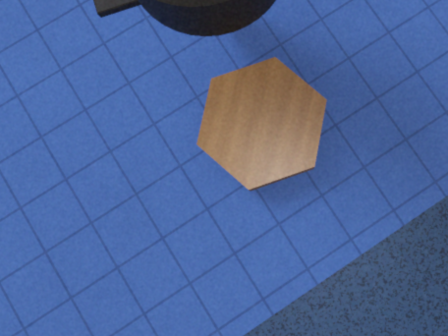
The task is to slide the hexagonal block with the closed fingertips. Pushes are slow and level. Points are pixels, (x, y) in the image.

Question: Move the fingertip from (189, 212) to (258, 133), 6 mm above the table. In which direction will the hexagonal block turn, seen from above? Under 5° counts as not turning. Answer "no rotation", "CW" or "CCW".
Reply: no rotation
